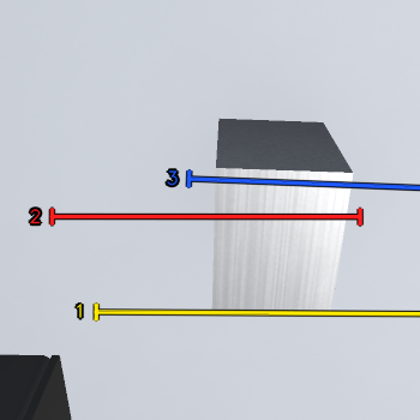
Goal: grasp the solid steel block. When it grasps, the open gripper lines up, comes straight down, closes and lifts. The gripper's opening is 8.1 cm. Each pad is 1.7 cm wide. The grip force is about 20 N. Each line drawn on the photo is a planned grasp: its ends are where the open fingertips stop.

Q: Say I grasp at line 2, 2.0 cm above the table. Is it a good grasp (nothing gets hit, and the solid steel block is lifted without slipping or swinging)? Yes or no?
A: Yes
